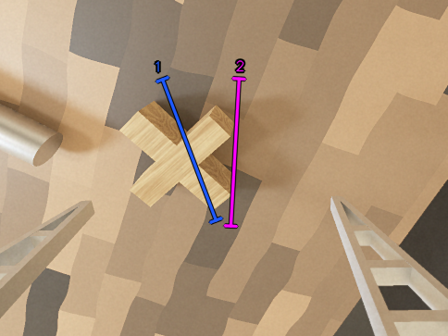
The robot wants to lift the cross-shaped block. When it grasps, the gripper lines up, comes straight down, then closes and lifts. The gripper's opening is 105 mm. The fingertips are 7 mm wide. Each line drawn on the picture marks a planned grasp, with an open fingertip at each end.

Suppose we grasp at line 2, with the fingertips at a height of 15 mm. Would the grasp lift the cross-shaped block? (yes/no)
no
